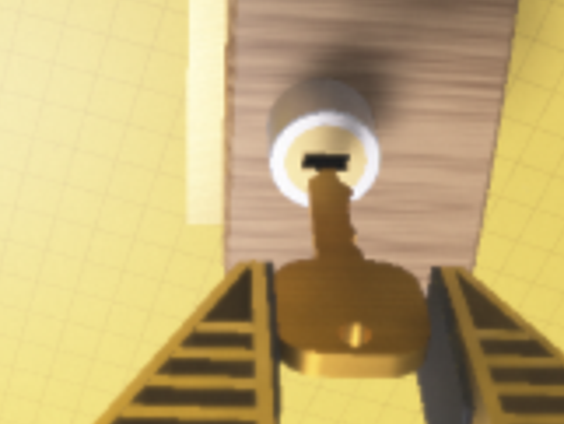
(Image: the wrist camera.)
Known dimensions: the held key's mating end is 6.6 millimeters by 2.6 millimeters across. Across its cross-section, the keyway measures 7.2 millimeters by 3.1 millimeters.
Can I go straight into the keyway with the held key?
Yes. It's lined up and straight, so guide it straight in.
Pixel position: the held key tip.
x=328, y=177
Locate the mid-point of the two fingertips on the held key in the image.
x=346, y=315
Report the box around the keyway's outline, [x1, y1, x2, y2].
[301, 152, 350, 171]
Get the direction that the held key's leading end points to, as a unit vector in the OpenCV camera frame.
[0.07, -0.62, 0.78]
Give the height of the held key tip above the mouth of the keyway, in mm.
4.9 mm
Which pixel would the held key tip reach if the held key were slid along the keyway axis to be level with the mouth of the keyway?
x=325, y=161
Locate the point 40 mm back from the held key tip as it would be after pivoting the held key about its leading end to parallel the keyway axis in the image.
x=353, y=350
